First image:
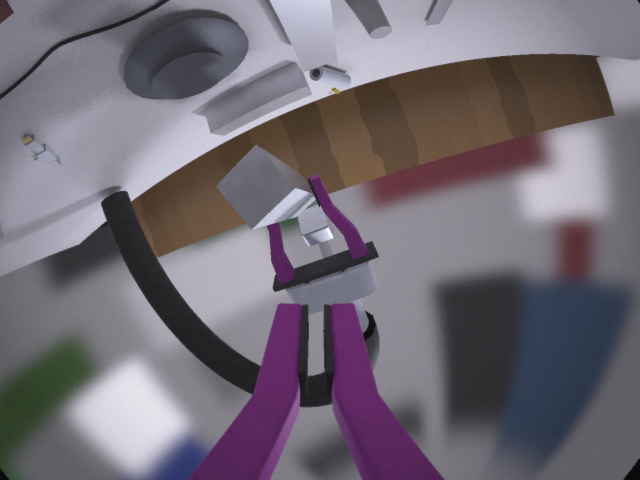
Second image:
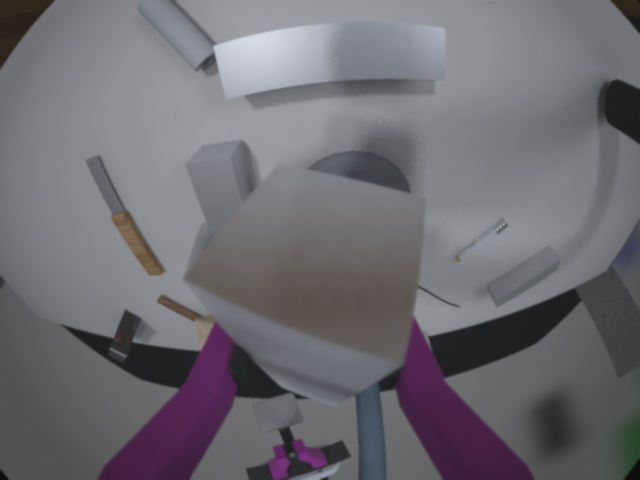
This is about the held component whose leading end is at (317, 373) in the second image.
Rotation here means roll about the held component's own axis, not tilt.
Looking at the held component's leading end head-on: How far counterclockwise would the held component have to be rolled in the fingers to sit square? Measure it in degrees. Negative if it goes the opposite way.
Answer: -21
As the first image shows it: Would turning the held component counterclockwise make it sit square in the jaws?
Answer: no
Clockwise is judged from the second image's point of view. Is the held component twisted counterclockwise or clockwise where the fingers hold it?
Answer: clockwise
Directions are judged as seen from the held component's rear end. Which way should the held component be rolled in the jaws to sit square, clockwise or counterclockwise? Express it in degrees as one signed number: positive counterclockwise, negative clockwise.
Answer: 21
